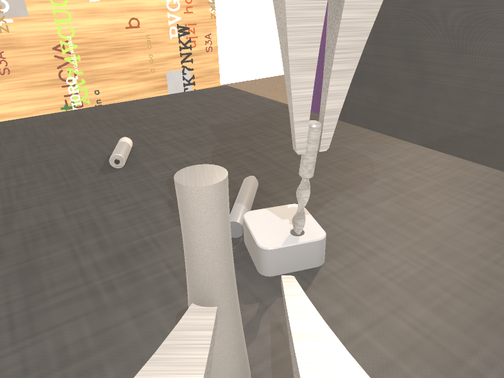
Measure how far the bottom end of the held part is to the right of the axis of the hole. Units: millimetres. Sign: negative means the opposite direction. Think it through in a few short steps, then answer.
Leading end at [297, 230], hole at [297, 232]
Gap along the axis ≈ 1.6 mm
Pushed straight in, it lands at [297, 232]
Its miss has a component of 0.3 px to the left
Scale that way ≈ 1.75 px/mm
Offset = 0.3 / 1.75 = 0.2 mm
Answer: -0.2

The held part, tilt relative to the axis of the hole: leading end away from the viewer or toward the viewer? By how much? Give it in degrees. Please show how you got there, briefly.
If it were straight, the held part would be seen about 57° from end-on
It's seen about 52° from end-on
Its top leans 57 - 52 = 5° toward the viewer, so its leading end points away from the viewer
Answer: away, 5 deg

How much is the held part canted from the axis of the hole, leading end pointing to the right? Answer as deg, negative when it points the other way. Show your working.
Leading end at [297, 230]
50 mm back along its center line: [309, 152]
If it were straight, that would be at [299, 148]
The difference has a component of 10.5 px to the right
At about 1.98 px/mm, that's 10.5 / 1.98 = 5.3 mm
Its top leans asin(5.3 / 50) = 6° that way, so its leading end points to the left
Answer: -6
